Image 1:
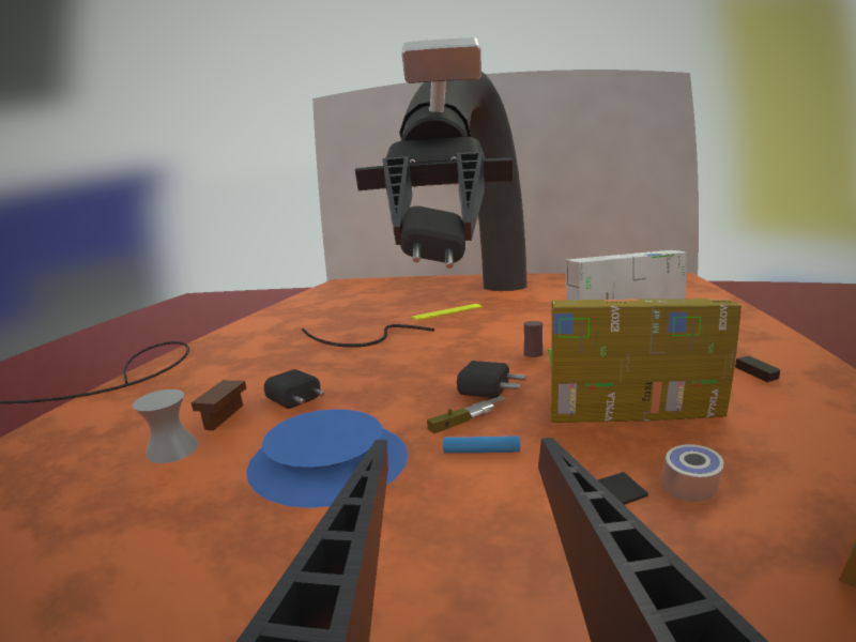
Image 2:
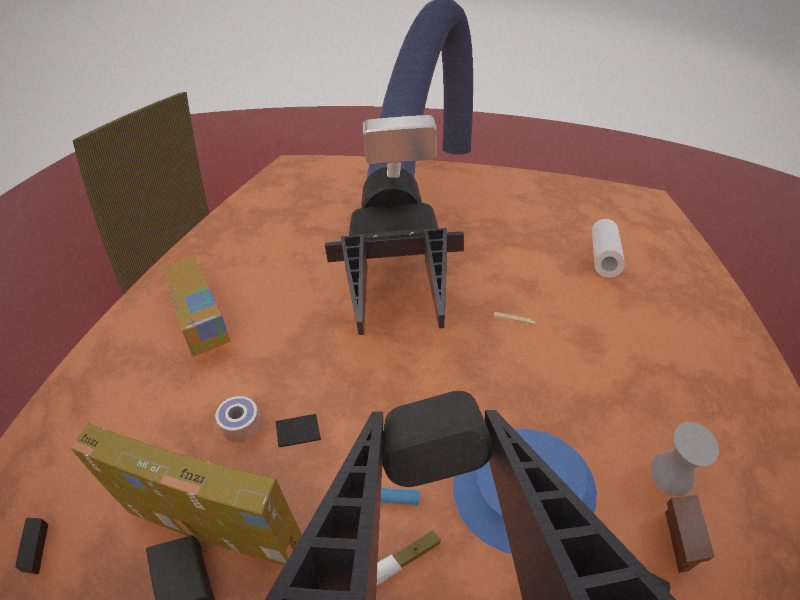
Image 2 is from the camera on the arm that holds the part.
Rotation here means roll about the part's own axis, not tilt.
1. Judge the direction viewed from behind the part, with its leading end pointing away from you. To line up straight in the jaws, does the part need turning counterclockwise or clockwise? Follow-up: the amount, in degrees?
Clockwise, 17 deg

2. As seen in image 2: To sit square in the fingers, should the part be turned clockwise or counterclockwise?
Clockwise

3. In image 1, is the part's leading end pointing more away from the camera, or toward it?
Toward

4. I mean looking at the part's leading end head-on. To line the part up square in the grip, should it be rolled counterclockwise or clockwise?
Counterclockwise
